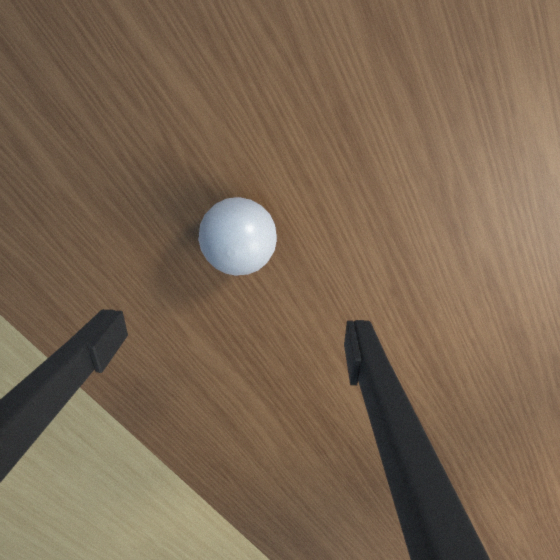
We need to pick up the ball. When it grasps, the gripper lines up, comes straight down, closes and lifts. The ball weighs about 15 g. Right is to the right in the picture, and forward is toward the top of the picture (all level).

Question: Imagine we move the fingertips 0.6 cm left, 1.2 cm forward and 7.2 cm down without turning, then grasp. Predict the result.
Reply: It's held firmly, and lifts cleanly.
